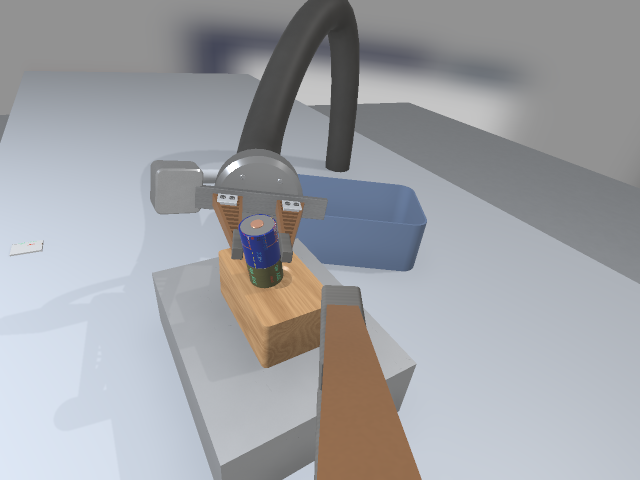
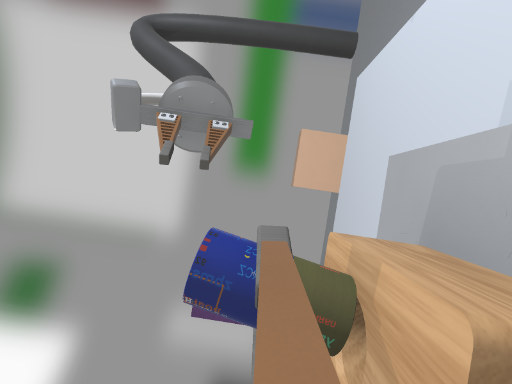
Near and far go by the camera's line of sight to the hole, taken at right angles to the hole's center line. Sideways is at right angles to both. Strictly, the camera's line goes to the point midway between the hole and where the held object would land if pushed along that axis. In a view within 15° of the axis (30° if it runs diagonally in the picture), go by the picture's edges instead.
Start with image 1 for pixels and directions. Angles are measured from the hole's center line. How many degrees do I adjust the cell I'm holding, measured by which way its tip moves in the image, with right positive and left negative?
-9°
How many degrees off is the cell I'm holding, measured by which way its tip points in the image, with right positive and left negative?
9°
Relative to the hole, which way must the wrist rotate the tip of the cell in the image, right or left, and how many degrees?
Left, 9 degrees
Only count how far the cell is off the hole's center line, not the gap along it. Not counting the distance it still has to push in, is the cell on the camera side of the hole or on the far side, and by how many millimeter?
On the camera side, 5 mm.
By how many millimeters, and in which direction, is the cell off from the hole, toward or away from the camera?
5 mm toward the camera
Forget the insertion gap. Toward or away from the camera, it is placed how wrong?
Too much toward the camera
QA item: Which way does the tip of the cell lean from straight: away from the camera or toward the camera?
The tip leans 6° away from the camera.
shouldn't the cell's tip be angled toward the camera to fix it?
yes
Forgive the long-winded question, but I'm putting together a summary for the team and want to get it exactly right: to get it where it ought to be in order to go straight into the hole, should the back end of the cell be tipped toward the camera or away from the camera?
Away
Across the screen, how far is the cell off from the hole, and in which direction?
7 mm to the left
